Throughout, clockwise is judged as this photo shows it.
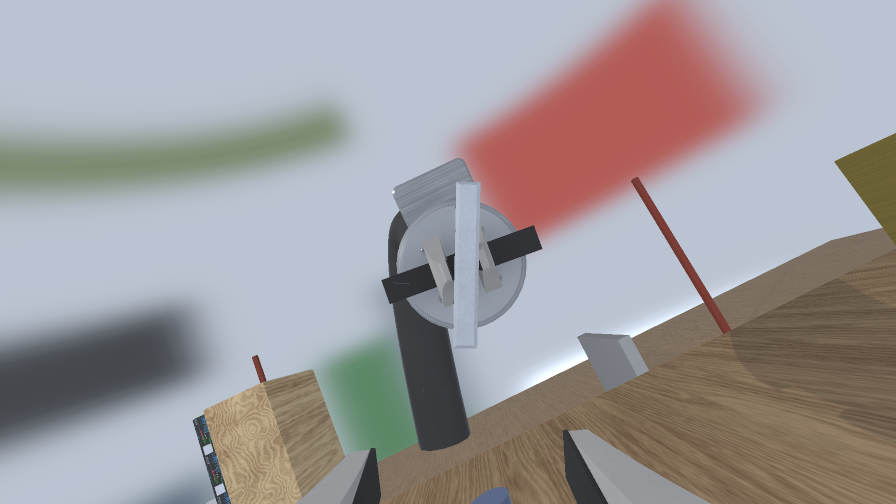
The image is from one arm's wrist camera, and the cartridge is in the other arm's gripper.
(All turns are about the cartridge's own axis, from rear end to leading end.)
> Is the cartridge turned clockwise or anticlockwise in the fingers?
clockwise
